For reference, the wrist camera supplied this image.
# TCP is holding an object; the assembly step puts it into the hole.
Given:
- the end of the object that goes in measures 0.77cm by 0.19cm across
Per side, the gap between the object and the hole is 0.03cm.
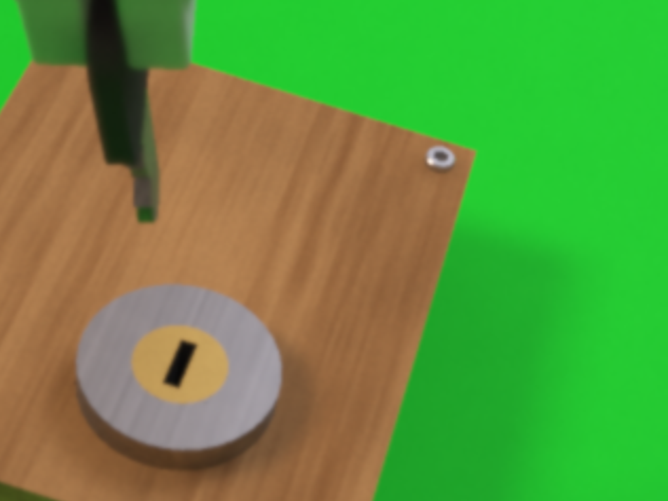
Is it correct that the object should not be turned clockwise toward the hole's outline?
No

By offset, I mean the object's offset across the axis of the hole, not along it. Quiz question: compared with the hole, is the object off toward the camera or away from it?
Toward it

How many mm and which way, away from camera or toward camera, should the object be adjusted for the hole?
7.6 mm away from the camera.

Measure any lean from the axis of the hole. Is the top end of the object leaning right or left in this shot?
Left.

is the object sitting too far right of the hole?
no

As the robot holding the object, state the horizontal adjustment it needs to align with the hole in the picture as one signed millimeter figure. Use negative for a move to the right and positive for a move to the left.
-5.9 mm

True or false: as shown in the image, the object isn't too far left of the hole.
False

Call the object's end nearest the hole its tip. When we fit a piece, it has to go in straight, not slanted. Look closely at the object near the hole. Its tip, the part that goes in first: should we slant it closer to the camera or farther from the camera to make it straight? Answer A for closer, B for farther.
A
